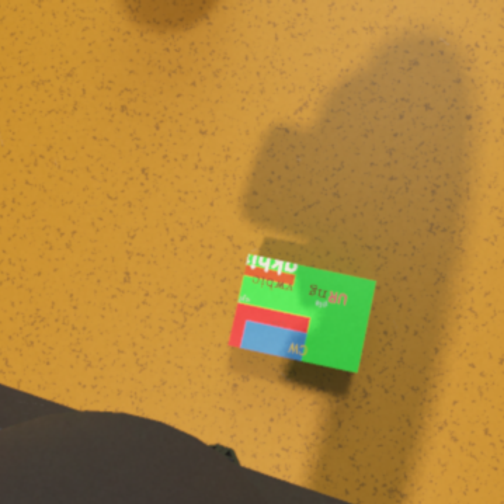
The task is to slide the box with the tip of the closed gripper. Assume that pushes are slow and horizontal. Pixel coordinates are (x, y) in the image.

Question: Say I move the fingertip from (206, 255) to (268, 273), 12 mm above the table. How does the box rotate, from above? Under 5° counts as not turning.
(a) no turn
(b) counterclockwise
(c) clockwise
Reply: c
